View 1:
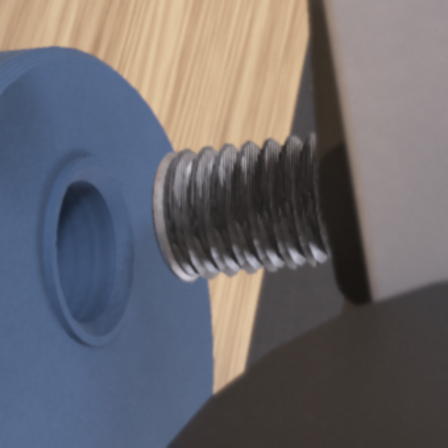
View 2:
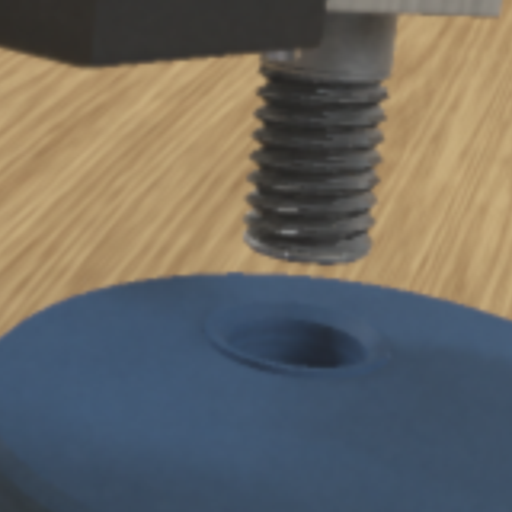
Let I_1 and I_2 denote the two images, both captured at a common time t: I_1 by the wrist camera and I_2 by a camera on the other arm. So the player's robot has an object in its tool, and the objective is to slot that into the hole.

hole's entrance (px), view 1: (98, 250)
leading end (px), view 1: (177, 216)
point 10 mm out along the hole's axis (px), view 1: (164, 244)
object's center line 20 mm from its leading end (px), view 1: (309, 199)
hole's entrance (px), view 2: (298, 332)
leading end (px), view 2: (306, 246)
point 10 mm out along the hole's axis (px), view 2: (307, 269)
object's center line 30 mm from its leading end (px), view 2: (327, 47)
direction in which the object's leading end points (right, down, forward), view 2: [-0.11, 0.97, 0.23]
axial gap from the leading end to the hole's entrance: 1.23 cm
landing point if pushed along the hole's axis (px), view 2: (296, 323)
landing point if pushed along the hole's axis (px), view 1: (96, 223)
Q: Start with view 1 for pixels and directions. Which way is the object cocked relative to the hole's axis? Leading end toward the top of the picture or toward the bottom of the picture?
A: down
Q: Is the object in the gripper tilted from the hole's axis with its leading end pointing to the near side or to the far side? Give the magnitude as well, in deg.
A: far side, 1°
